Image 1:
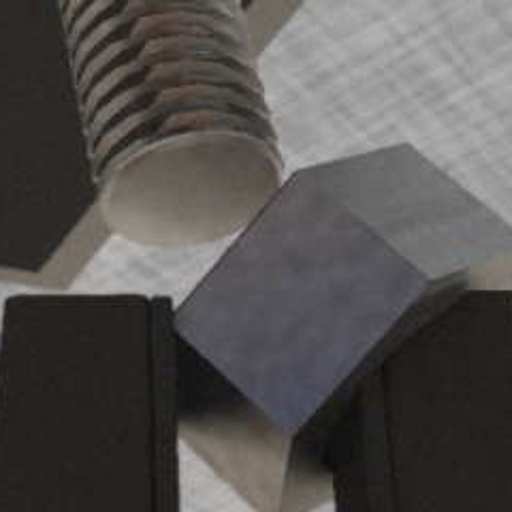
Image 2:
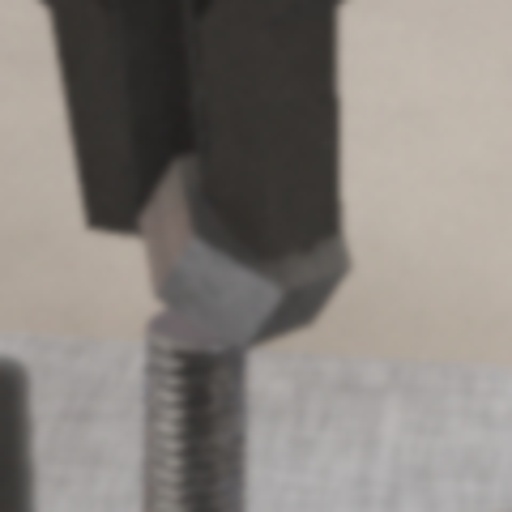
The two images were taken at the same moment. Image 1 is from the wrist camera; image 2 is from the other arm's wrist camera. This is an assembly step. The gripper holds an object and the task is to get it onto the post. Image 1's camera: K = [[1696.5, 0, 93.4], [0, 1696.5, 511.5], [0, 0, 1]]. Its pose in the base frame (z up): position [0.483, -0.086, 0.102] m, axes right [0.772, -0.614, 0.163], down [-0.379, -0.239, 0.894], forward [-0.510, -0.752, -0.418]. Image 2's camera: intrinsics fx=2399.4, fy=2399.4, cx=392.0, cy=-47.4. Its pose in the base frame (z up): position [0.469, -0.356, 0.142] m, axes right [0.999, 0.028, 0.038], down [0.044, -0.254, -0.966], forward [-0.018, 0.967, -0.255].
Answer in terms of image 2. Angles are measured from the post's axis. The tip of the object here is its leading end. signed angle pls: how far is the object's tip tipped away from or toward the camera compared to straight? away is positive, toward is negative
+22.1°
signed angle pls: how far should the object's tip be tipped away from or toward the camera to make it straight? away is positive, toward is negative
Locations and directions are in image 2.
-22.1°
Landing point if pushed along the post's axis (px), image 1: (255, 188)
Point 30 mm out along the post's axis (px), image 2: (203, 12)
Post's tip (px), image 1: (193, 197)
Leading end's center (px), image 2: (224, 275)
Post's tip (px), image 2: (197, 323)
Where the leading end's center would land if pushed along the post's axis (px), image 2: (223, 333)
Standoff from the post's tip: 5.8 mm
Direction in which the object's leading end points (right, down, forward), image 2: [-0.46, 0.72, 0.52]
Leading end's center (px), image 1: (278, 281)
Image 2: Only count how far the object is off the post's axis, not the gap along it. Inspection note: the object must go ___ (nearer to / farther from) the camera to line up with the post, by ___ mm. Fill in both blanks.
Farther from, 2.3 mm
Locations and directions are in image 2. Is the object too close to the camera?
Yes.
